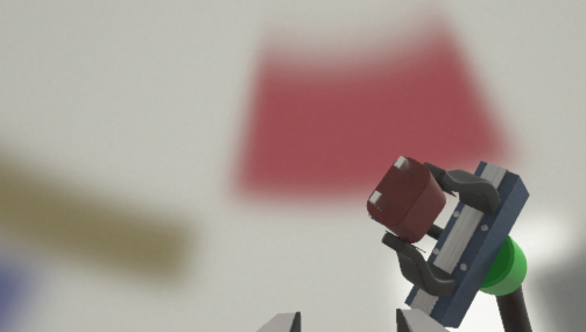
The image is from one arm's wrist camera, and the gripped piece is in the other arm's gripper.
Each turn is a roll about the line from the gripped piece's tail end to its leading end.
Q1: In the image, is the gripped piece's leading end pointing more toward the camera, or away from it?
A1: Toward
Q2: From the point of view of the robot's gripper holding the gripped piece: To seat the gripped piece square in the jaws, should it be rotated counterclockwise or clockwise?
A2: Clockwise
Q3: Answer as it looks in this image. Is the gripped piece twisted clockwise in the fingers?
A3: Yes
